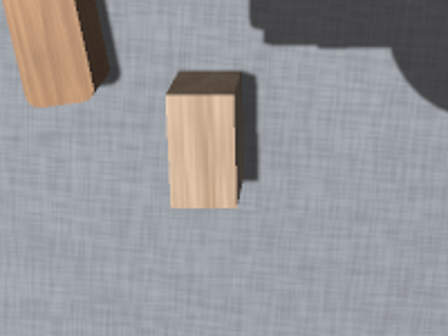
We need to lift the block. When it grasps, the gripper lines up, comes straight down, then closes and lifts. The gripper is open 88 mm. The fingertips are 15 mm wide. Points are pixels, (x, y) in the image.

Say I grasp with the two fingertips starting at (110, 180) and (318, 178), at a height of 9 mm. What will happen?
It's held firmly, and lifts cleanly.
